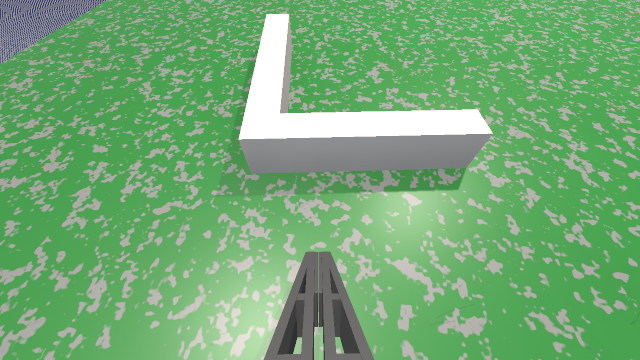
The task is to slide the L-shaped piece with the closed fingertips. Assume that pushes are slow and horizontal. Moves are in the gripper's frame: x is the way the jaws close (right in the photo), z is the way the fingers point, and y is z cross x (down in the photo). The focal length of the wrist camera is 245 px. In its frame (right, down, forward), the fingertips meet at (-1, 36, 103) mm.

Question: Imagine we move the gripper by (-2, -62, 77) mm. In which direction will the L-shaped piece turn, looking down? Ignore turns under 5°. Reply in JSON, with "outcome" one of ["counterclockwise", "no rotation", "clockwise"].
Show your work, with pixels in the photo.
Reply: The push goes from (318, 266) to (313, 113).
In the photo, it goes mostly up.
The center of mass is at (311, 101). Projected to the push's height, it's at (311, 106).
The push's line passes through the center of mass.
Pushing up, through the center of mass, slides it with almost no turn.
Answer: {"outcome": "no rotation"}

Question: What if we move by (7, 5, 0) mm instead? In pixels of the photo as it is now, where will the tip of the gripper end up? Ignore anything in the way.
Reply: (333, 275)

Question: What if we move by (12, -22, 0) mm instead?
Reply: (347, 217)
